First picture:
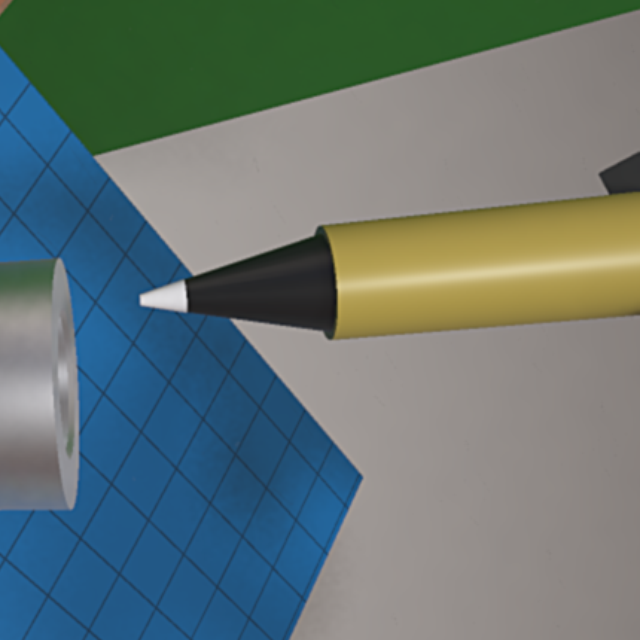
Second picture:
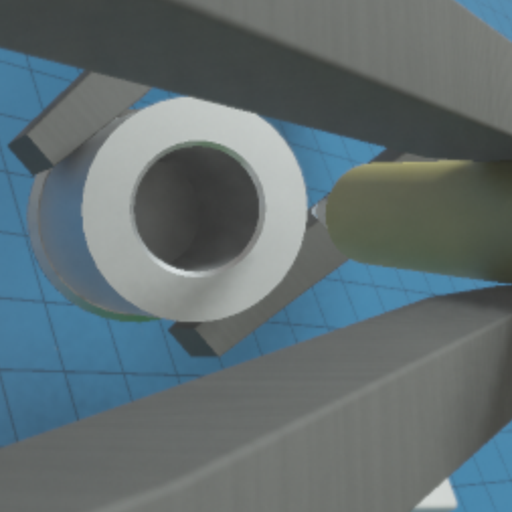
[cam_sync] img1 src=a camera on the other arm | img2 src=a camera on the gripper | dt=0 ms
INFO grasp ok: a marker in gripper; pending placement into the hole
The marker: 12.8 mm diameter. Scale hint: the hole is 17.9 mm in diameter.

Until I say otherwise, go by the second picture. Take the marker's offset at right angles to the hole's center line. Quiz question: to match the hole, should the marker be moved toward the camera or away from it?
Toward it
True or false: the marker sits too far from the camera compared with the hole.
True
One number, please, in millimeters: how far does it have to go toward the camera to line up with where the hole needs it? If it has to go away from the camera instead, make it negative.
+13 mm
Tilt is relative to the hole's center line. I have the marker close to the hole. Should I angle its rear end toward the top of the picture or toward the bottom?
Top
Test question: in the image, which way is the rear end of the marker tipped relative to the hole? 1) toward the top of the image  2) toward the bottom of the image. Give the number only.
2
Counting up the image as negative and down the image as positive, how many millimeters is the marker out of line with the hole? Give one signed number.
+2 mm
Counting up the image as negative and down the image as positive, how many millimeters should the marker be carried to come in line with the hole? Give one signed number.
-2 mm
